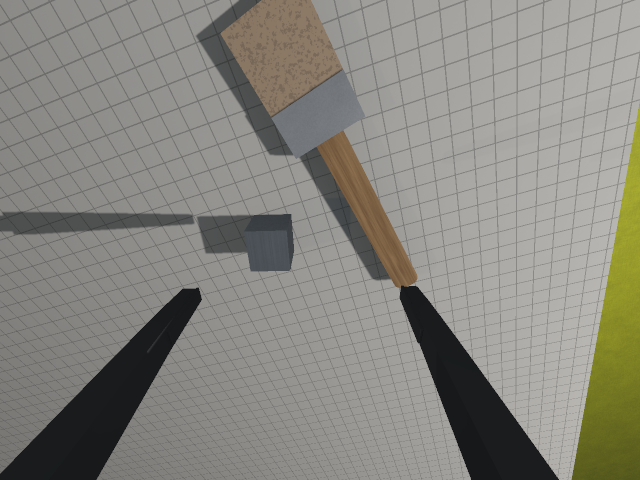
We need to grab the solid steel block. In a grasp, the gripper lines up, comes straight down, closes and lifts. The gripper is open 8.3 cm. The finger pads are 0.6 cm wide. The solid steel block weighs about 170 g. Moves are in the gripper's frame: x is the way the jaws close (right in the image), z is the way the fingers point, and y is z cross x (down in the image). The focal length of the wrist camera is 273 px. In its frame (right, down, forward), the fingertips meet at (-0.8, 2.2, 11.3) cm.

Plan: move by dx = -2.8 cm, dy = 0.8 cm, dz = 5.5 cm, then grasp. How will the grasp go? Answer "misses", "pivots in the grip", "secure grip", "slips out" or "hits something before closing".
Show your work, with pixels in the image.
Open fingertips: (193, 249) and (328, 247)
Their height above the table: 3.3 cm
Way in: clear.
Between the pads: nothing. They close 0.5 cm short of it.
Answer: misses
